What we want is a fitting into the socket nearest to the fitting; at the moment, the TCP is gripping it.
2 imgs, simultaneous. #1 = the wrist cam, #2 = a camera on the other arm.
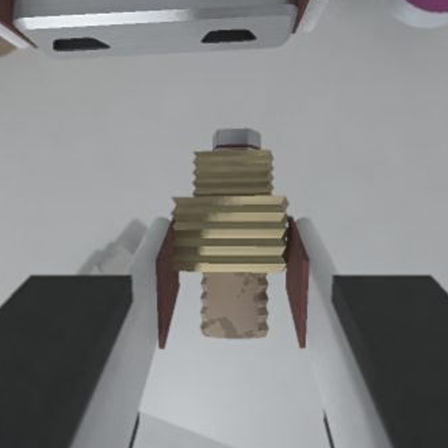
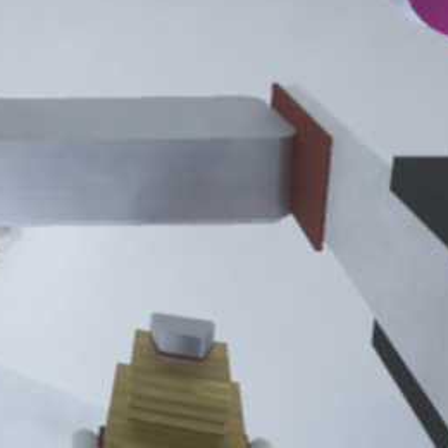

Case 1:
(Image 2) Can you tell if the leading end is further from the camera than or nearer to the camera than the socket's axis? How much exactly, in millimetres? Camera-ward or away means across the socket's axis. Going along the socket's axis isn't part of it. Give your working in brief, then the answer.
Image 2: leading end at (182, 325), socket at (183, 196)
Image 1: leading end at (235, 131), socket at (228, 36)
Let g be the gap along the axis, d the offset away from image 2's camera, and s the offset to the right in image 2
s ≈ 0.3 mm
In image 2 it looks 23.8 mm out along the axis: 0.91 g - 0.42 d = 23.8
In image 1 it looks 22.8 mm out along the axis: 0.93 g + 0.37 d - 0.05 s = 22.8
Solving: g = 25.3 mm, d = -1.9 mm
Answer: Nearer, 1.9 mm
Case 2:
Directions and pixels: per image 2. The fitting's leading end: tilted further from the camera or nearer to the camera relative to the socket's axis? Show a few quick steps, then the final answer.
Leading end at (182, 325)
20 mm back along its center line: (175, 421)
If it were straight, that would be at (181, 416)
The difference has a component of 5.7 px nearer to the camera
At about 4.12 px/mm, that's 5.7 / 4.12 = 1.4 mm
Its rear end leans asin(1.4 / 20) = 4° that way, so its leading end points further from the camera
Answer: Further
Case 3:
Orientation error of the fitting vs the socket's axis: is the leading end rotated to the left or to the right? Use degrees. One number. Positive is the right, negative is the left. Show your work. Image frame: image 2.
Leading end at (182, 325)
20 mm back along its center line: (175, 421)
If it were straight, that would be at (181, 416)
The difference has a component of 6.2 px to the left
At about 5.19 px/mm, that's 6.2 / 5.19 = 1.2 mm
Its rear end leans asin(1.2 / 20) = 3° that way, so its leading end points to the right
Answer: +3
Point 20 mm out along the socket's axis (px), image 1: (233, 112)
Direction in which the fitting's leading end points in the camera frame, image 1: [0.00, -0.99, 0.15]
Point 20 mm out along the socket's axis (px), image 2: (181, 293)
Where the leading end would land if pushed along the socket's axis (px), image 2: (184, 201)
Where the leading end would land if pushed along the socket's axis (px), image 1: (228, 33)
